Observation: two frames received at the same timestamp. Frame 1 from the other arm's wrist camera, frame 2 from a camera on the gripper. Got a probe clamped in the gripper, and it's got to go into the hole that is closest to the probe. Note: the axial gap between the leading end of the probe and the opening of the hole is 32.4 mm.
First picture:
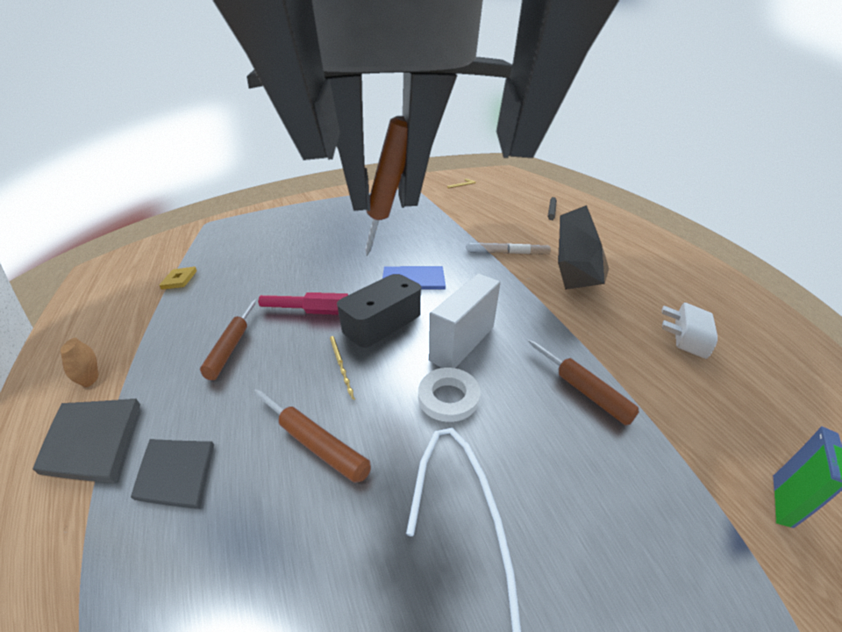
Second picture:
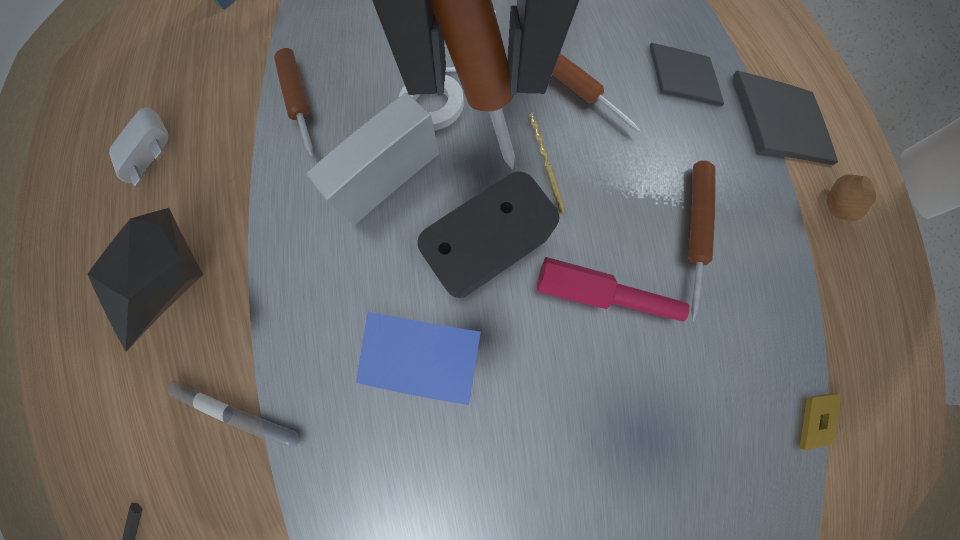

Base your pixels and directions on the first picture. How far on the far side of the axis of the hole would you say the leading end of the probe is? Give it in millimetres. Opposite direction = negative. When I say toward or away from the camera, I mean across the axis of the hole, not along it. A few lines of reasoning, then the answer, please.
The first picture: bottom at (366, 256), hole at (370, 303)
The second picture: bottom at (512, 168), hole at (506, 207)
Let g be the gap along the axis, d the offset away from the first picture's camera, and s the offset to the right in the first picture
s ≈ 0.5 mm
In the first picture it looks 26.0 mm out along the axis: 0.83 g + 0.56 d = 26.0
In the second picture it looks 12.1 mm out along the axis: 0.34 g - 0.92 d - 0.19 s = 12.1
Solving: g = 32.2 mm, d = -1.3 mm
Final answer: -1.3
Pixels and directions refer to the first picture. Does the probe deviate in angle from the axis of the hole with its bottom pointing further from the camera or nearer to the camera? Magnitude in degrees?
15 degrees further
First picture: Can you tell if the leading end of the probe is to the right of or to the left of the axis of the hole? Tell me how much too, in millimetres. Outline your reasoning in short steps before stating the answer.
Bottom at (366, 256), hole at (370, 303)
Gap along the axis ≈ 32.4 mm
Pushed straight in, it lands at (371, 304)
Its miss has a component of 0.8 px to the right
Scale that way ≈ 1.66 px/mm
Offset = 0.8 / 1.66 = 0.5 mm
Final answer: 0.5 mm right
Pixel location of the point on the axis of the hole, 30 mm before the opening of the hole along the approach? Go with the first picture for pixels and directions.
(366, 259)
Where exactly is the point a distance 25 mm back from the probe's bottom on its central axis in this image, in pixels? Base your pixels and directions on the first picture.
(376, 219)
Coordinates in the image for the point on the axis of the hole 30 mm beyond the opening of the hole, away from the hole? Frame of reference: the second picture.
(513, 175)
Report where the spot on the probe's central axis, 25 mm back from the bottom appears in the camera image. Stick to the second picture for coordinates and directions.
(494, 107)
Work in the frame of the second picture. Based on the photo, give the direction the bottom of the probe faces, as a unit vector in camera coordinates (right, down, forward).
[0.24, 0.41, 0.88]
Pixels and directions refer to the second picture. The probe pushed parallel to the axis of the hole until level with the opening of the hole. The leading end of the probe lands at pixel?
(505, 203)
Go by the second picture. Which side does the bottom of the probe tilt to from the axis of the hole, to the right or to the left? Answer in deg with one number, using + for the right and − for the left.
17
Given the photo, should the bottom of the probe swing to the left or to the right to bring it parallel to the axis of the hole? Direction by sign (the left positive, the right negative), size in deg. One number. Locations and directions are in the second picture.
17
